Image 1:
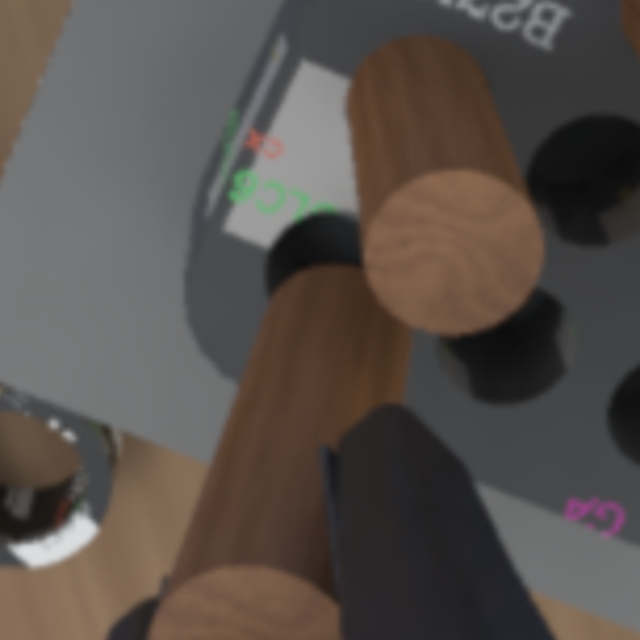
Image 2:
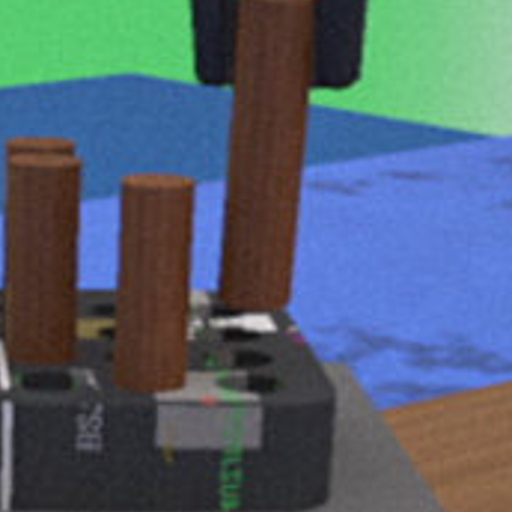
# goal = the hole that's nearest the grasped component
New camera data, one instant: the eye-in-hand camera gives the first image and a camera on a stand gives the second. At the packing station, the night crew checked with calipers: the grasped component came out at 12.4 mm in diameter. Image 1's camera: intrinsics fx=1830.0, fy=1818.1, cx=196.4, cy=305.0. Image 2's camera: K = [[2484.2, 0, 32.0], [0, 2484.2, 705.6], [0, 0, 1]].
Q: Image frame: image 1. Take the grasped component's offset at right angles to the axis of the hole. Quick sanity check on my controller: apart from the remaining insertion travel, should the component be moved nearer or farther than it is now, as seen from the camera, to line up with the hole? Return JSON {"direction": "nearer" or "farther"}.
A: {"direction": "farther"}

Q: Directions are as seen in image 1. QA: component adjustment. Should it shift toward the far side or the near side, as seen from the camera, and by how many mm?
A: Far side, 1 mm

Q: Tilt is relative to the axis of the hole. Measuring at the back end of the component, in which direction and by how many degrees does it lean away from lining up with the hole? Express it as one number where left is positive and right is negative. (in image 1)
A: +7°

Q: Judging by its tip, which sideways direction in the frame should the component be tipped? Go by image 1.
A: Left

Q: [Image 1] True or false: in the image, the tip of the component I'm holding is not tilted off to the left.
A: True

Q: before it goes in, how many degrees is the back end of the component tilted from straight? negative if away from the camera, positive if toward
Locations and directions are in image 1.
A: +4°

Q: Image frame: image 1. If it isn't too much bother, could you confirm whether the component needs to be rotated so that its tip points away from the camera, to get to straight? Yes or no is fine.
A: No
